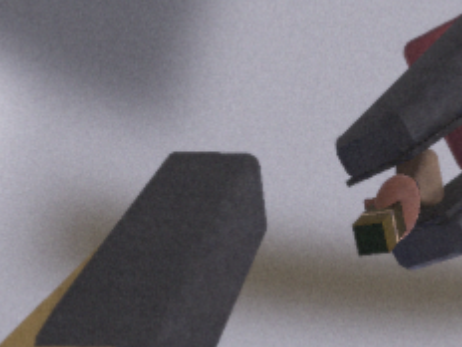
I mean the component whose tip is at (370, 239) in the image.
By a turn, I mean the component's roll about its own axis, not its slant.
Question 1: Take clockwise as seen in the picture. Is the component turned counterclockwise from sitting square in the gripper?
No

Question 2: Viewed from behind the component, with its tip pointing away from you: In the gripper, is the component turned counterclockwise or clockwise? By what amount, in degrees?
19° counterclockwise

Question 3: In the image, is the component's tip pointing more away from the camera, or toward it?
Toward
